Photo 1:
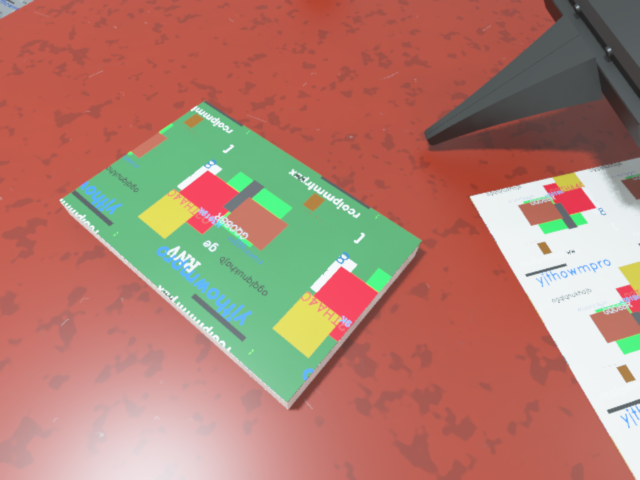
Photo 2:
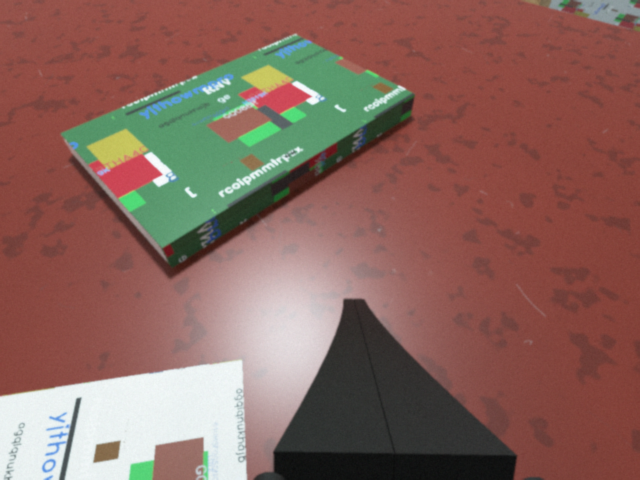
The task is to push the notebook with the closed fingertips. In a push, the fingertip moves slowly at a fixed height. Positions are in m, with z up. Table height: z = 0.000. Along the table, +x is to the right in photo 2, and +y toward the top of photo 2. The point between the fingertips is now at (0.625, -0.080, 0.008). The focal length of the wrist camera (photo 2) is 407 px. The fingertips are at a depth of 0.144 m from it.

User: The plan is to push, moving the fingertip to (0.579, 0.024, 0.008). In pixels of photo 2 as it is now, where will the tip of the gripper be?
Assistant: (252, 129)

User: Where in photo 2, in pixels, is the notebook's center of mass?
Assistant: (248, 123)

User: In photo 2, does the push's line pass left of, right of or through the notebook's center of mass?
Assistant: Through it

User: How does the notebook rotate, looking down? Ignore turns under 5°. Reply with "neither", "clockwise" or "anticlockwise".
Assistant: neither

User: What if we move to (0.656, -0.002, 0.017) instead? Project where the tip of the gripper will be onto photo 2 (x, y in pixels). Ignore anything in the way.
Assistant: (412, 146)

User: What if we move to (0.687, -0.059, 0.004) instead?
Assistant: (507, 264)

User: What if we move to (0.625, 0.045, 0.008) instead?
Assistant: (341, 105)

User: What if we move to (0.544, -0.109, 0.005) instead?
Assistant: (98, 393)

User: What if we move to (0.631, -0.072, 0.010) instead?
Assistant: (367, 283)
